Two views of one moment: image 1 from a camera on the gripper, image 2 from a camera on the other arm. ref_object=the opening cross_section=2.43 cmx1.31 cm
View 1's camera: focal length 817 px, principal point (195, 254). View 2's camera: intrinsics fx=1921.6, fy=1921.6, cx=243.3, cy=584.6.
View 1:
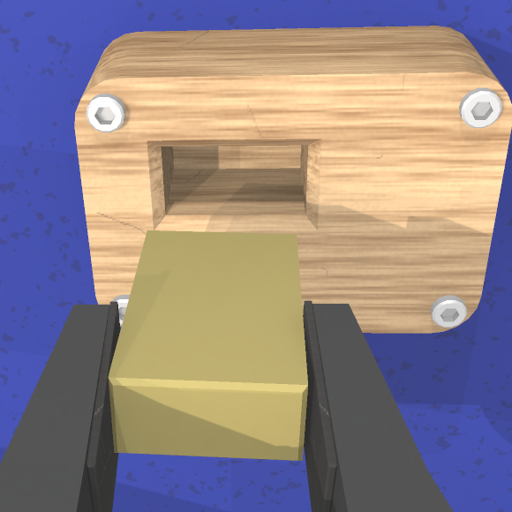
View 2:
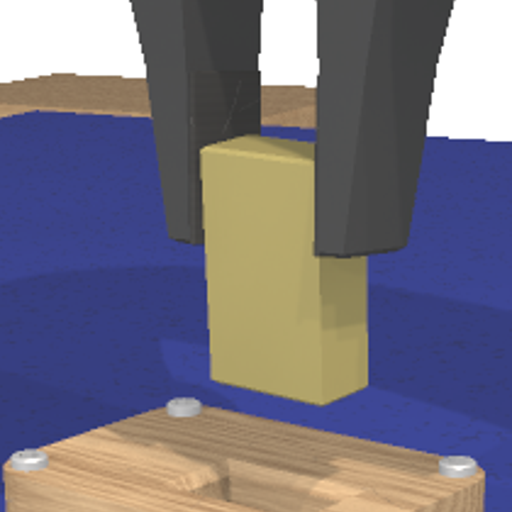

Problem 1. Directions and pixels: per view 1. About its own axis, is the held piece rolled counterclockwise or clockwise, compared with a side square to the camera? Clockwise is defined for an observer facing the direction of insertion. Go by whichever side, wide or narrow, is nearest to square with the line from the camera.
Counterclockwise
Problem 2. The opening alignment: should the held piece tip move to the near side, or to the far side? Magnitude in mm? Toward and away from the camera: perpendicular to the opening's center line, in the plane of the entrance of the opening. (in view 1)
5.0 mm to the near side
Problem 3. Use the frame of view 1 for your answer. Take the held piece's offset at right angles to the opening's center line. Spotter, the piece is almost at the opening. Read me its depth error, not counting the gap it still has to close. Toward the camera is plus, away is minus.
-5.0 mm
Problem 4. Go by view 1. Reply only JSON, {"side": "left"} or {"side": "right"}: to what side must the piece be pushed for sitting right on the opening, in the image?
{"side": "right"}
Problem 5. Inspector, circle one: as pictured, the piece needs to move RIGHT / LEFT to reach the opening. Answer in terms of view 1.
Right
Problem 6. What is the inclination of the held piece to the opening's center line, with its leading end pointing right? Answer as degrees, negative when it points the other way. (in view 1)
1
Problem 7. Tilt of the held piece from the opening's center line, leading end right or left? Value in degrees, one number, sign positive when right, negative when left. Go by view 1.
1
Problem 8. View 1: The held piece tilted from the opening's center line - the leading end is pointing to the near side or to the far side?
Far side
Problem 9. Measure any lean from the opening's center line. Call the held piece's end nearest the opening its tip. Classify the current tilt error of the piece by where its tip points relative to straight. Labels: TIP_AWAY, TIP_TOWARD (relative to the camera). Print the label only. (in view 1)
TIP_AWAY
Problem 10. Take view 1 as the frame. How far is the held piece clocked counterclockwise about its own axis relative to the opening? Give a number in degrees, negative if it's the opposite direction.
-1
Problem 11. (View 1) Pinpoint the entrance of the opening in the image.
(234, 186)
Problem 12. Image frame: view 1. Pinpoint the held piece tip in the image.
(221, 262)
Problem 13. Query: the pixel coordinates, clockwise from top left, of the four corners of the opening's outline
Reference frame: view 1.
(159, 151), (309, 150), (306, 220), (164, 221)
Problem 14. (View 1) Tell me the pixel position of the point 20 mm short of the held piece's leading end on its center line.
(214, 337)
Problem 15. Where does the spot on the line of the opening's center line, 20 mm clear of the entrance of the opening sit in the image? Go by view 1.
(232, 249)
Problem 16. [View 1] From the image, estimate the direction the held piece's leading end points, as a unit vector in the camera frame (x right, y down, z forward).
[0.07, -0.49, 0.87]
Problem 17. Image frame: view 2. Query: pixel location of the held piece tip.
(289, 385)
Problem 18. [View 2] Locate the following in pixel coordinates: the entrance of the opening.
(261, 487)
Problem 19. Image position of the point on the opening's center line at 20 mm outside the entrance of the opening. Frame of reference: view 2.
(260, 364)
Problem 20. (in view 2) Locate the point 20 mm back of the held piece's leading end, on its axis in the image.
(285, 260)
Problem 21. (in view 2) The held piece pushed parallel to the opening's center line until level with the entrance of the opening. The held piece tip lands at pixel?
(290, 481)
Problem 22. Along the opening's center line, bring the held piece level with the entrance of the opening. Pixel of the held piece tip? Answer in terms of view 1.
(224, 212)
